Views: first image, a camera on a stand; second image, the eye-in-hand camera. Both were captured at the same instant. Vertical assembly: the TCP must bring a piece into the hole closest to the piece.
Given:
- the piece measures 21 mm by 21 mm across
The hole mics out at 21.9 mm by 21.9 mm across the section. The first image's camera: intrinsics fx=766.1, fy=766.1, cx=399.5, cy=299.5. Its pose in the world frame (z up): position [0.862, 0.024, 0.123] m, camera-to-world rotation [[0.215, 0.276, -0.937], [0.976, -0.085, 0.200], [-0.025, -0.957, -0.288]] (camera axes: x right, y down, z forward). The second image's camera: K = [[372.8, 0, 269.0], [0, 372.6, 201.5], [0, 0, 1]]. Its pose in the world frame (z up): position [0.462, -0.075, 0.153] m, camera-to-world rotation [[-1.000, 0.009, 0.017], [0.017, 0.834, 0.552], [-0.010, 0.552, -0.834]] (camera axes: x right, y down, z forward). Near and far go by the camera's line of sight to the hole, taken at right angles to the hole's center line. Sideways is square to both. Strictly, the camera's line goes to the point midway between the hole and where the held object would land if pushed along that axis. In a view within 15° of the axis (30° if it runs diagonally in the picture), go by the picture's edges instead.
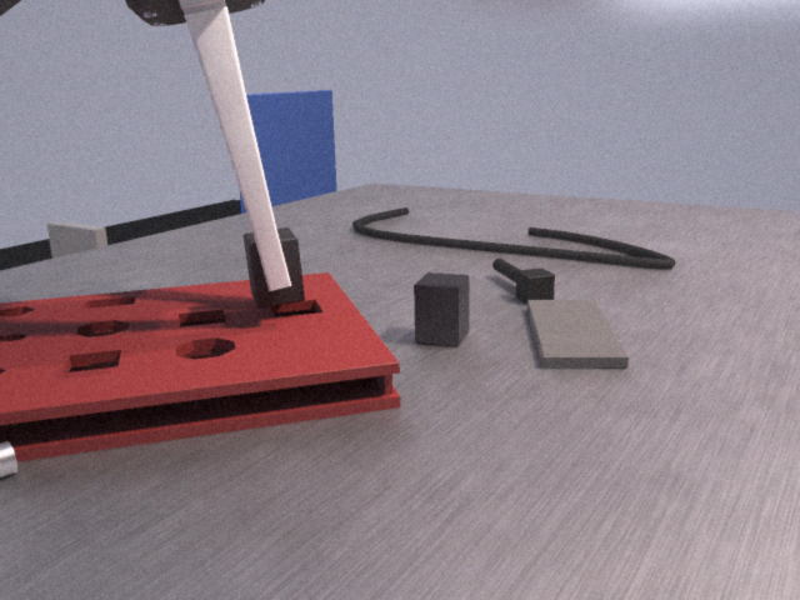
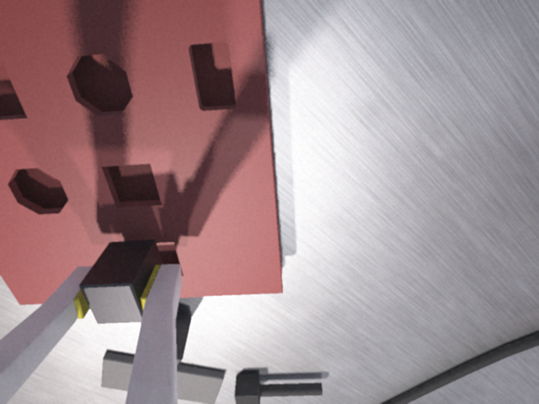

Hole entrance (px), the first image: (295, 308)
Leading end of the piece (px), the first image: (277, 298)
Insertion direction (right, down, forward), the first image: [0.02, 0.96, 0.29]
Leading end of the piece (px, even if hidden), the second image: (139, 258)
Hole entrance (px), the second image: (156, 260)
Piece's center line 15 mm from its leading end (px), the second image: (127, 280)
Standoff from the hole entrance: 7 mm
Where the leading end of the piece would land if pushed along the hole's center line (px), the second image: (144, 248)
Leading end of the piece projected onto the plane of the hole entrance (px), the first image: (279, 312)
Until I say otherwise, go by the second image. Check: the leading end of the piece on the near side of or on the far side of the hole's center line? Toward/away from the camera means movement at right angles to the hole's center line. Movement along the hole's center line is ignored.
Near side
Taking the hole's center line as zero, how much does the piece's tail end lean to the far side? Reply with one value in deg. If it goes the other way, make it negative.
-1.7
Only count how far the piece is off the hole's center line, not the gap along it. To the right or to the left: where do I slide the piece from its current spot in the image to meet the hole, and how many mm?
To the right, 8 mm
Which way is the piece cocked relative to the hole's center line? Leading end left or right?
Right
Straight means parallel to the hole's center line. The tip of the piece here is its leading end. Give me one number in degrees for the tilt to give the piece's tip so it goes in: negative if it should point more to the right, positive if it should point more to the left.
+3.7°
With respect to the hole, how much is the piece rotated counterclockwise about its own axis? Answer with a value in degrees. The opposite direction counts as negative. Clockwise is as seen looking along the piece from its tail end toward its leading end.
2.1
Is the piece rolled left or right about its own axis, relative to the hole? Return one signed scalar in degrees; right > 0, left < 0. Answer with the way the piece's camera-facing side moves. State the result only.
-2.1
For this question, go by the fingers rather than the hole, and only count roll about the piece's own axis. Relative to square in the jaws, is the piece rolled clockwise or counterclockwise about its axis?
Counterclockwise
